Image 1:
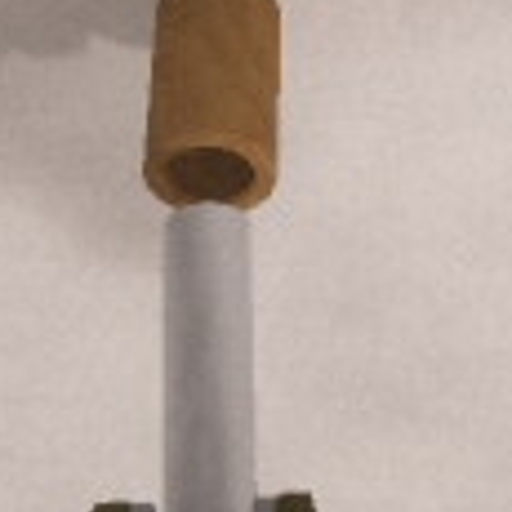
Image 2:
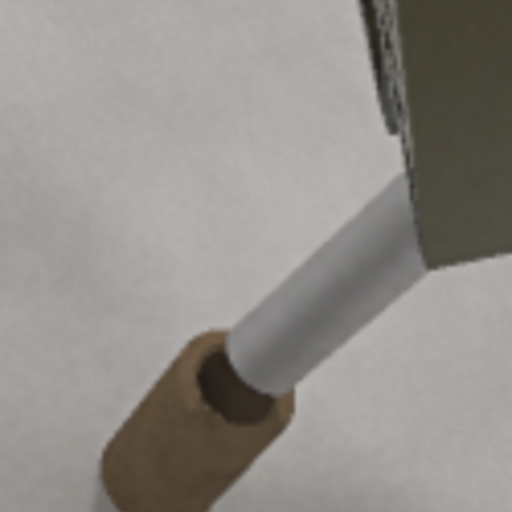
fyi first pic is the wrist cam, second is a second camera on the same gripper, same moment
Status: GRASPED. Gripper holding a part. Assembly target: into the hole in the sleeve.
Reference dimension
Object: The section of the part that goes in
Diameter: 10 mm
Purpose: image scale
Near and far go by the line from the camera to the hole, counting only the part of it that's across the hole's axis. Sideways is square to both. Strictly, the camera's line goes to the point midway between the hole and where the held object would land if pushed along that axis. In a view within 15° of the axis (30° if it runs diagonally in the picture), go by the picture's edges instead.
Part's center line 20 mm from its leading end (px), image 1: (209, 385)
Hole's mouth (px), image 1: (210, 178)

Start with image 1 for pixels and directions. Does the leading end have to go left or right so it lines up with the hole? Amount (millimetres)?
0.0 mm
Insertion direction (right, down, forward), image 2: [-0.52, 0.41, 0.75]
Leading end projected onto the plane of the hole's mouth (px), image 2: (239, 384)
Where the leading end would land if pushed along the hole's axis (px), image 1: (209, 178)
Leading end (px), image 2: (262, 357)
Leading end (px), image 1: (207, 224)
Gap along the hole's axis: 6.8 mm

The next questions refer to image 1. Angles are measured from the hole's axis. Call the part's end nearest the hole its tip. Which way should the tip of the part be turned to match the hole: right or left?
Right

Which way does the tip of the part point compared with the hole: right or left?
Left
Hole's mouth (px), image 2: (238, 384)
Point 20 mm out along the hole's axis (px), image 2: (311, 300)

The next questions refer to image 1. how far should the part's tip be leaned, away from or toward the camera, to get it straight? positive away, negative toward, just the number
+9°

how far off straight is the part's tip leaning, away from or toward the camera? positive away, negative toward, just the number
-9°
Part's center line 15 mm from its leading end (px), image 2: (336, 292)
